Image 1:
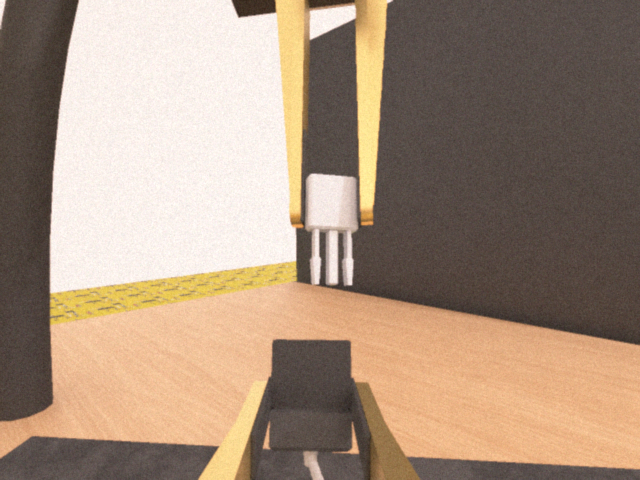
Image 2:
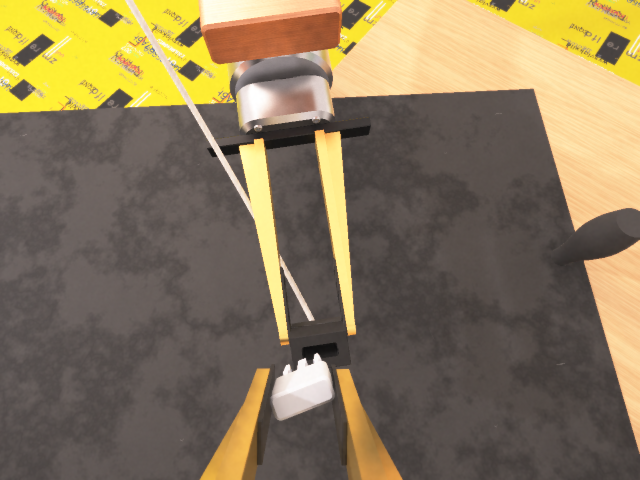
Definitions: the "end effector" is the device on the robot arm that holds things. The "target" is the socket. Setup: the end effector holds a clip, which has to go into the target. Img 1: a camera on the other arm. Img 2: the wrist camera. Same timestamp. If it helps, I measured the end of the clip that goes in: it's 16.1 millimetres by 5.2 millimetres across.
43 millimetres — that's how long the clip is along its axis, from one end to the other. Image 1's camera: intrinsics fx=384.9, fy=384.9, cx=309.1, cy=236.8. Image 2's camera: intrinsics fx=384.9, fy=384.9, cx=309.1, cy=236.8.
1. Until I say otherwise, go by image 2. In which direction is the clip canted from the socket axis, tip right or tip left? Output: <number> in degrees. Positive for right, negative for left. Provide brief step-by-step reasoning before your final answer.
Tip at (304, 365)
30 mm back along its center line: (302, 386)
If it were straight, that would be at (303, 392)
The difference has a component of 0.2 px left
At about 2.92 px/mm, that's 0.2 / 2.92 = 0.1 mm
Its tail end leans asin(0.1 / 30) = 0° that way
Answer: 0

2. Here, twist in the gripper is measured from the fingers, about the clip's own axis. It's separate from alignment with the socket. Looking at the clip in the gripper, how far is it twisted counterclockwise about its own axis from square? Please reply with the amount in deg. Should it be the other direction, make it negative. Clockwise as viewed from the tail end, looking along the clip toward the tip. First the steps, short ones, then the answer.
Across its tip, its midline runs from (287, 371) to (320, 358)
Square in the fingers, that would run from (286, 365) to (321, 365)
So it's rolled about 22° counterclockwise
Answer: 22

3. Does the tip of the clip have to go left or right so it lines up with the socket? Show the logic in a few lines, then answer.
Tip at (304, 365), socket at (320, 351)
Gap along the axis ≈ 20.3 mm
Pushed straight in, it lands at (304, 351)
Its miss has a component of 15.8 px left
Scale that way ≈ 2.11 px/mm
Offset = 15.8 / 2.11 = 7.5 mm
Answer: right

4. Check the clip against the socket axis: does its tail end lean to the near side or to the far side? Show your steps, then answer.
Tip at (304, 365)
30 mm back along its center line: (302, 386)
If it were straight, that would be at (303, 392)
The difference has a component of 5.8 px to the near side
At about 2.94 px/mm, that's 5.8 / 2.94 = 2.0 mm
Its tail end leans asin(2.0 / 30) = 4° that way, so its tip points to the far side
Answer: near side

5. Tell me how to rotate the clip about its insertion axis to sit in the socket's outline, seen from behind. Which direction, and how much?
Clockwise, 13 degrees
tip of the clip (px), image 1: (331, 284)
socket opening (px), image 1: (311, 339)
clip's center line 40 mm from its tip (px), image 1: (331, 184)
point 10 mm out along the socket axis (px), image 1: (311, 312)
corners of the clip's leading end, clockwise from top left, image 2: (285, 365), (317, 353), (322, 364), (290, 377)
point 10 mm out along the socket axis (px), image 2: (321, 357)
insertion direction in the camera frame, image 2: [-0.01, 0.02, 1.00]
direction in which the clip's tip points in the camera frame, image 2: [0.00, 0.08, 1.00]
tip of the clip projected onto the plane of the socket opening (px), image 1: (331, 339)

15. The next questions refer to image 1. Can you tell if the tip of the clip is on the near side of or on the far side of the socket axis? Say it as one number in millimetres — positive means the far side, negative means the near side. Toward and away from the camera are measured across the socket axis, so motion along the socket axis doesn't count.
-0.8
